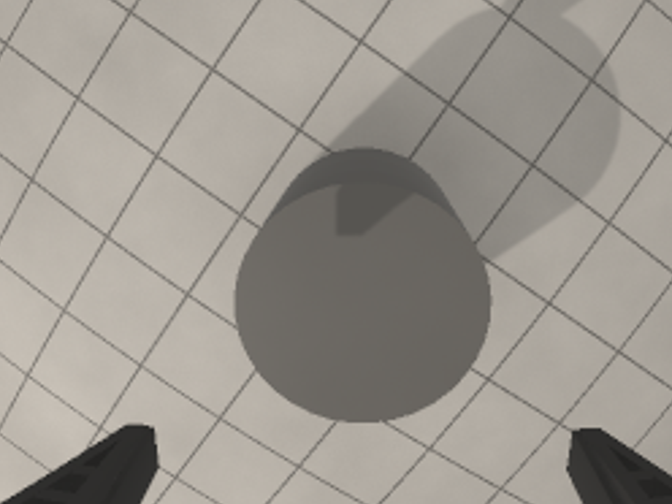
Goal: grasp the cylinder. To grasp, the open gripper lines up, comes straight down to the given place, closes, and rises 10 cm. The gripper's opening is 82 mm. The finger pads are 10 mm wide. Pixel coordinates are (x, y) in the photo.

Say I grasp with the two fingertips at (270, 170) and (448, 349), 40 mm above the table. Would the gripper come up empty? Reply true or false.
false
